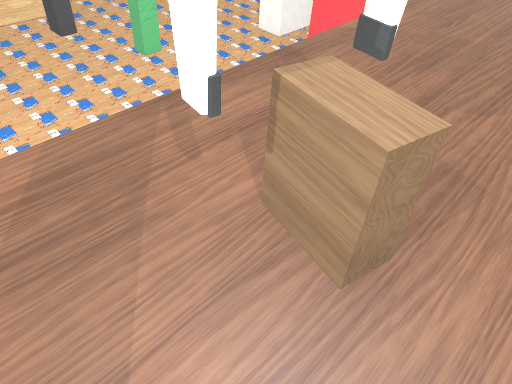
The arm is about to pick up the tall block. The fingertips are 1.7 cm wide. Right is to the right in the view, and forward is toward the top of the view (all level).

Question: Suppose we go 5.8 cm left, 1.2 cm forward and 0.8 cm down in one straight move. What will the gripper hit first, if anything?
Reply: Nothing
